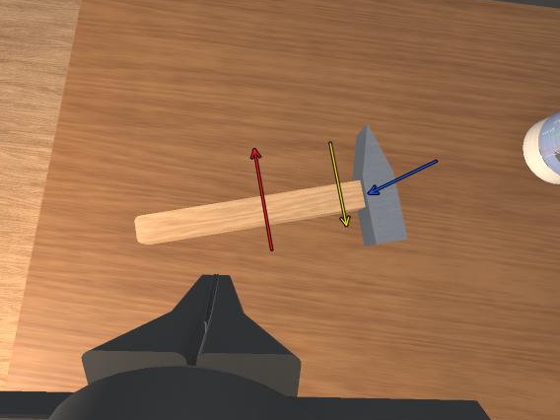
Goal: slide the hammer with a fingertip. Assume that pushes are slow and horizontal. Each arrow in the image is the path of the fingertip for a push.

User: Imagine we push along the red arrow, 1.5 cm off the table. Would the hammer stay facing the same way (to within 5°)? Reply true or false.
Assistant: false
